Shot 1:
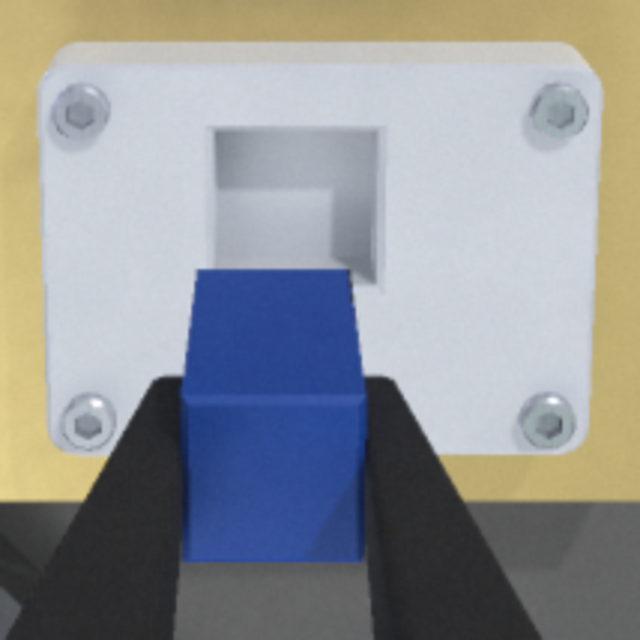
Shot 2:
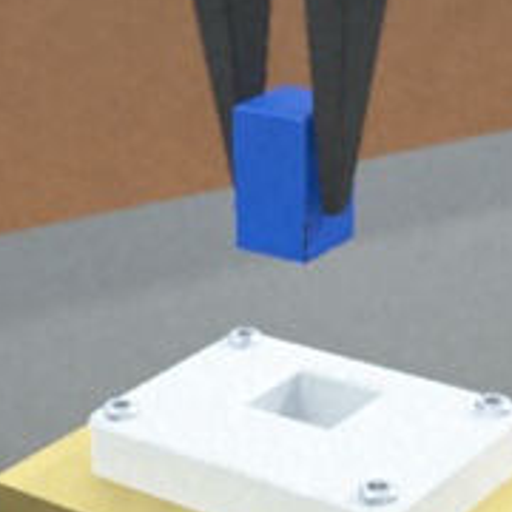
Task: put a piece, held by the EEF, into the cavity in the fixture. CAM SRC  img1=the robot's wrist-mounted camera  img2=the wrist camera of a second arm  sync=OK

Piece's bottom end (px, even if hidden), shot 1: (273, 338)
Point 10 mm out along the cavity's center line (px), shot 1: (297, 243)
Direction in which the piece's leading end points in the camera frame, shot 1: [0.00, -0.19, 0.98]
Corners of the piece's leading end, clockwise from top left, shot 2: (241, 249), (285, 226), (348, 240), (305, 264)
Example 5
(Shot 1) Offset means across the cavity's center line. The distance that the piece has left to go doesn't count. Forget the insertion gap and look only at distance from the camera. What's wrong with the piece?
Too far from the camera.
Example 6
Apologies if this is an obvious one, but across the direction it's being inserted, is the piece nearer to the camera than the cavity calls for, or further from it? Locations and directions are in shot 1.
further
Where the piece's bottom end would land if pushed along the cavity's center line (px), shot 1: (272, 227)
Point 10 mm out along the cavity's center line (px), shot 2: (313, 348)
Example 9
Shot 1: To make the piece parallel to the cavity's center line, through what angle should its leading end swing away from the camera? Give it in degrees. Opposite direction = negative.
0
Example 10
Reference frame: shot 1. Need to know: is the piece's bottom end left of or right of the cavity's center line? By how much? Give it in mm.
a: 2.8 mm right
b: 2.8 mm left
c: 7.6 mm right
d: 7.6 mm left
b
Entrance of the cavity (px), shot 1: (295, 211)
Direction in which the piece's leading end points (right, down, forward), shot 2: [0.06, 0.88, 0.47]
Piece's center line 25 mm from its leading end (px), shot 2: (293, 112)
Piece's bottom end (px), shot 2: (295, 245)
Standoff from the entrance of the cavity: 30.8 mm
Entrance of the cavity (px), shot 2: (313, 395)
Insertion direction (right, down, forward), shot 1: [0.00, -0.18, 0.98]
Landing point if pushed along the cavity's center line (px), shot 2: (295, 395)
